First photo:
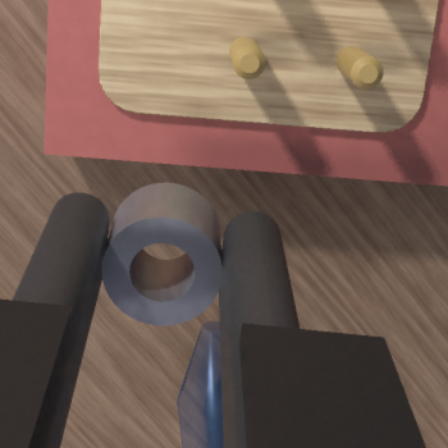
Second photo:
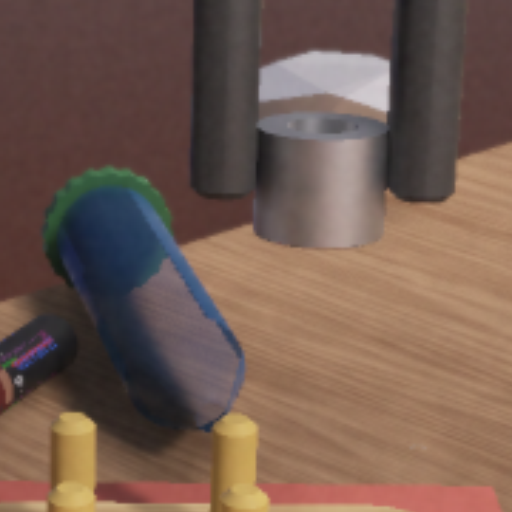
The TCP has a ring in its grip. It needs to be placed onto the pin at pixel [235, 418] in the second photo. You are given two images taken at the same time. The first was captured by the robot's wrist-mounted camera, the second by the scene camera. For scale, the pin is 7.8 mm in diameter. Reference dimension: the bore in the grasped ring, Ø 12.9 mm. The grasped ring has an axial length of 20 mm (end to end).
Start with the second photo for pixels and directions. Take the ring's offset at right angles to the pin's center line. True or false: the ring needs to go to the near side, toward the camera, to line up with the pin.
True

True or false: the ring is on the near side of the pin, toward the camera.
False

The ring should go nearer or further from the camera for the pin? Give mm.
Nearer, 37.1 mm.

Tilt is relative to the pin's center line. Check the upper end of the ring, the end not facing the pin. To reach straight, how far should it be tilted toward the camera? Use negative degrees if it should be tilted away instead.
4°

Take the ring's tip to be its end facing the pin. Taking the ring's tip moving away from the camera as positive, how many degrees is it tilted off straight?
-4°

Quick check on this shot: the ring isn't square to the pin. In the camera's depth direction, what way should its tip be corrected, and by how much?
Away from the camera, 4°

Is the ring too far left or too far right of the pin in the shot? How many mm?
Right, 13.1 mm

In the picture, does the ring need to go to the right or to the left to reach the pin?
It needs to go to the left.

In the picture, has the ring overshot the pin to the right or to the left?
It has overshot to the right.
